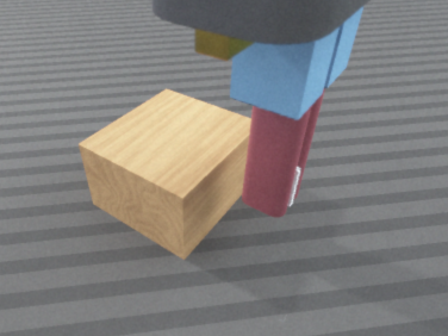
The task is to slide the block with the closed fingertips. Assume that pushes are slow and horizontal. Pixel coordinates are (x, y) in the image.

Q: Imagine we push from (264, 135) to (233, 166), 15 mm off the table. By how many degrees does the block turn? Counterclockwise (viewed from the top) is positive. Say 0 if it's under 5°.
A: -15
